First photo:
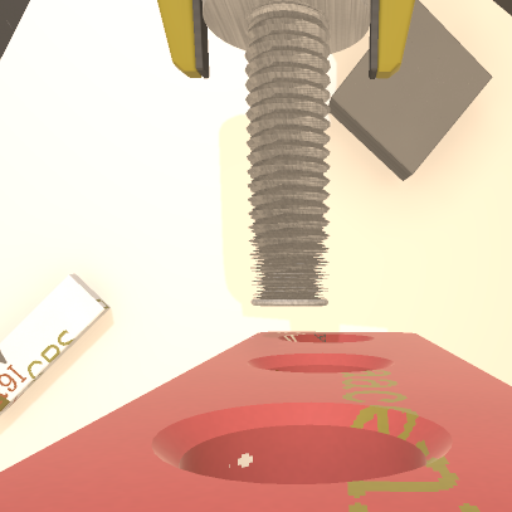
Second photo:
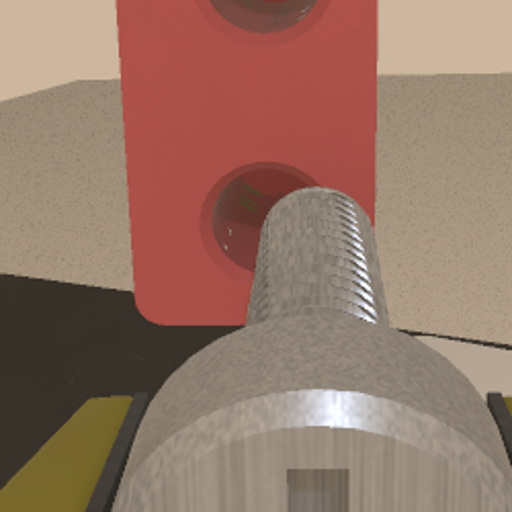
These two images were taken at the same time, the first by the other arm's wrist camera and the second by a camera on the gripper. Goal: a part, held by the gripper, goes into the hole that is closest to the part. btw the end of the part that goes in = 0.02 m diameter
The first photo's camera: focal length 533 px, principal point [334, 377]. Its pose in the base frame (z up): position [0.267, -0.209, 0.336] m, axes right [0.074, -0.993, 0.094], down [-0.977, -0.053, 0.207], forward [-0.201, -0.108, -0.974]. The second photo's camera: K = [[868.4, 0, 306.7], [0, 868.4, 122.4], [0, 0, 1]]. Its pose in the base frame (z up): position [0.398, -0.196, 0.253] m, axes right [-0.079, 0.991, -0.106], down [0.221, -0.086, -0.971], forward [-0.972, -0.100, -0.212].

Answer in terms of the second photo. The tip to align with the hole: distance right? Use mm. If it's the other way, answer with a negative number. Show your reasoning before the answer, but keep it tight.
Tip at [317, 238], hole at [267, 226]
Gap along the axis ≈ 8.2 mm
Pushed straight in, it lands at [316, 220]
Its miss has a component of 49.1 px right
Scale that way ≈ 5.5 px/mm
Offset = 49.1 / 5.5 = 8.9 mm
Answer: -8.9
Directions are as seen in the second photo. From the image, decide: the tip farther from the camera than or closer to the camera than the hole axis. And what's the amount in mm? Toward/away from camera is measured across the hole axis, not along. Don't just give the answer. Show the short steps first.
The second photo: tip at [317, 238], hole at [267, 226]
The first photo: tip at [290, 305], hole at [326, 337]
Let g be the gap along the axis, d the offset away from the second photo's camera, and s the offset to the right in the second photo
s ≈ 8.9 mm
In the second photo it looks 0.9 mm out along the axis: 0.38 g + 0.92 d - 0.07 s = 0.9
In the first photo it looks 8.1 mm out along the axis: 1.0 g + 0.09 d + 0.01 s = 8.1
Solving: g = 8.2 mm, d = -1.7 mm
Answer: 1.7 mm closer
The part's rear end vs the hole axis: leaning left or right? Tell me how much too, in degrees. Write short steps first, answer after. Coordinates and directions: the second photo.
Tip at [317, 238]
50 mm back along its center line: [317, 404]
If it were straight, that would be at [317, 404]
The difference has a component of 0.0 px right
At about 8.54 px/mm, that's 0.0 / 8.54 = 0.0 mm
Its rear end leans asin(0.0 / 50) = 0° that way
Answer: 0°
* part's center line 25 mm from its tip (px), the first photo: [289, 200]
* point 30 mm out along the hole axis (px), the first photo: [326, 215]
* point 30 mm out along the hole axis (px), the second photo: [256, 301]
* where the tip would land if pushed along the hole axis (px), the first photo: [290, 338]
